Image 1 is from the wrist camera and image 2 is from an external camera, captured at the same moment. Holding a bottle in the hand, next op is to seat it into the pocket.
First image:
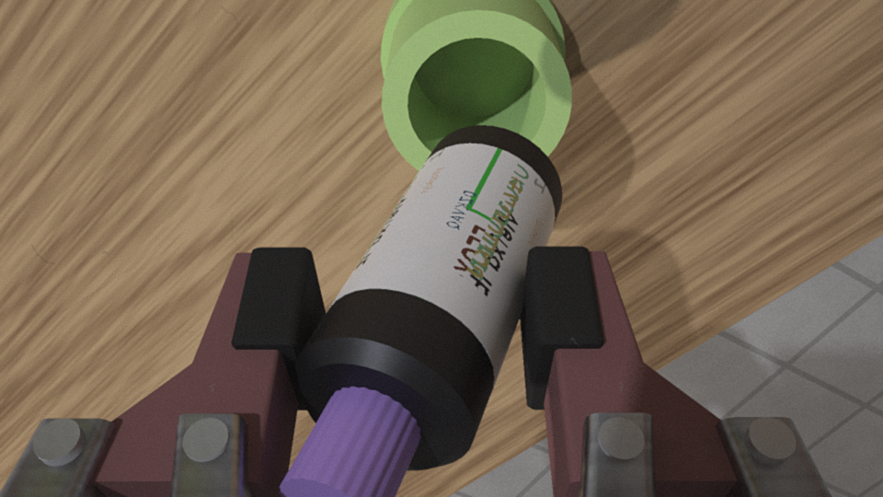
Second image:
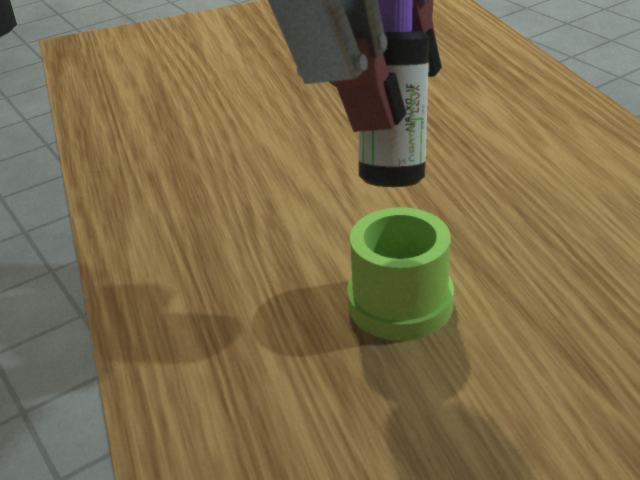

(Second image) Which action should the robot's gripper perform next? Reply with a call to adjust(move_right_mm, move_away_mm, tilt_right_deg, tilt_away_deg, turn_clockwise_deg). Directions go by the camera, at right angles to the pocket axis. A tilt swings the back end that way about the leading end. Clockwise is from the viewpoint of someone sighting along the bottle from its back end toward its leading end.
adjust(2.8, 1.5, -2, -20, 0)
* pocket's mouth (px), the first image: [476, 105]
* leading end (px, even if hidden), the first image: [496, 180]
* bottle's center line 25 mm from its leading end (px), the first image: [446, 279]
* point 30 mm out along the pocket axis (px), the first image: [483, 185]
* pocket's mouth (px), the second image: [400, 236]
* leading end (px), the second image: [391, 180]
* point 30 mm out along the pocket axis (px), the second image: [399, 165]
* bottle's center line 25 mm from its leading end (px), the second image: [392, 107]
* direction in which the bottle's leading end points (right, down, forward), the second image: [0.00, 0.96, 0.29]
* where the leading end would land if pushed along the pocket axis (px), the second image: [392, 238]
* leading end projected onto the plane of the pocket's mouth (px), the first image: [489, 115]
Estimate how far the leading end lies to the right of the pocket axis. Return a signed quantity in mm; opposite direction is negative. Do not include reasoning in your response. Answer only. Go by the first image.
2
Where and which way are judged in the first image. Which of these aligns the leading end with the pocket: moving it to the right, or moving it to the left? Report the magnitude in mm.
2 mm left
